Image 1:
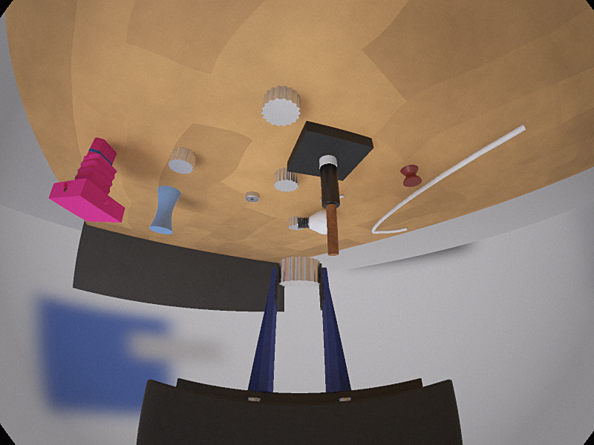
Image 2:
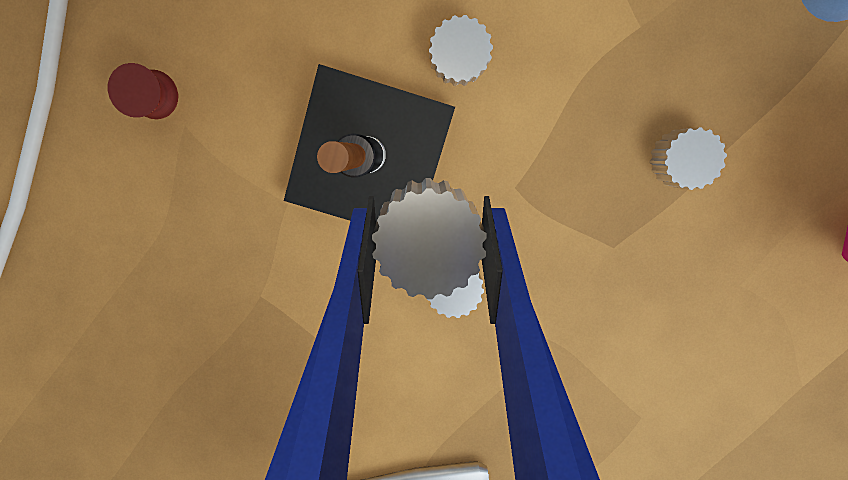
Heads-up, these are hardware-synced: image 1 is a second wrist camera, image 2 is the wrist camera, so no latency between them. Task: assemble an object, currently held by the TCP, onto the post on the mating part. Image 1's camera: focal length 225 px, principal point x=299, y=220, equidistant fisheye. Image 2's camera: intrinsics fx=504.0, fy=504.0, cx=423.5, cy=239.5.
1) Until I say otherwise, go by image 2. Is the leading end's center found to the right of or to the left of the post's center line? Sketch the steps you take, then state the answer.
Leading end at x=428, y=229, post at x=332, y=157
Gap along the axis ≈ 8.1 mm
Pushed straight on, it lands at x=428, y=224
Its miss has a component of 94.2 px to the right
Scale that way ≈ 3.91 px/mm
Offset = 94.2 / 3.91 = 24.1 mm
Answer: Right
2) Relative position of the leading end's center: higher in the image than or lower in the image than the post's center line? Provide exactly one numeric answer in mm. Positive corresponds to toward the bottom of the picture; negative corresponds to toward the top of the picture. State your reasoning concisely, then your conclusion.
Leading end at x=428, y=229, post at x=332, y=157
Gap along the axis ≈ 8.1 mm
Pushed straight on, it lands at x=428, y=224
Its miss has a component of 66.9 px toward the bottom of the picture
Scale that way ≈ 3.91 px/mm
Offset = 66.9 / 3.91 = 17.1 mm
Answer: 17.1
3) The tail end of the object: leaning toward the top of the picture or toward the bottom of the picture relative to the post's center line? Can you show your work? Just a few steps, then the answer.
Leading end at x=428, y=229
10 mm back along its center line: x=429, y=240
If it were straight, that would be at x=428, y=235
The difference has a component of 4.6 px toward the bottom of the picture
At about 4.4 px/mm, that's 4.6 / 4.4 = 1.0 mm
Its tail end leans asin(1.0 / 10) = 6° that way, so its leading end points toward the top of the picture
Answer: Down
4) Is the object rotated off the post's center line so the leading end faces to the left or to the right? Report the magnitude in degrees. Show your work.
Leading end at x=428, y=229
10 mm back along its center line: x=429, y=240
If it were straight, that would be at x=428, y=235
The difference has a component of 0.3 px to the right
At about 4.47 px/mm, that's 0.3 / 4.47 = 0.1 mm
Its tail end leans asin(0.1 / 10) = 1° that way, so its leading end points to the left
Answer: 1° left
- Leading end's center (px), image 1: x=299, y=262
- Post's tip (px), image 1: x=333, y=254
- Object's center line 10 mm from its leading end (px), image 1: x=299, y=277
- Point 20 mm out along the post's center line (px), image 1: x=334, y=282
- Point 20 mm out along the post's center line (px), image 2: x=316, y=158
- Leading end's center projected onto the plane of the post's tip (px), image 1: x=299, y=249
